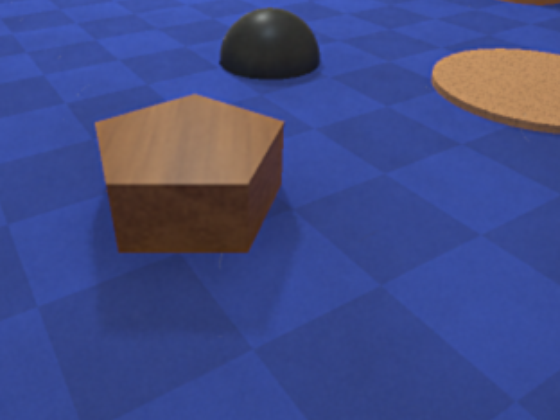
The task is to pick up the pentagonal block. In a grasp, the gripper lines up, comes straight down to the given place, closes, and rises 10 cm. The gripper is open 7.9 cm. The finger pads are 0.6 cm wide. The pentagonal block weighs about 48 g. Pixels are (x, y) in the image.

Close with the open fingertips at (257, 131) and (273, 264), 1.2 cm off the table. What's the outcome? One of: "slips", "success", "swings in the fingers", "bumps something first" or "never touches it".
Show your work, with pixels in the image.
Way in: clear.
The fingers overlap it by 1.5 cm from their tips.
They meet a corner or a slope.
That's too steep for friction to hold.
Answer: slips
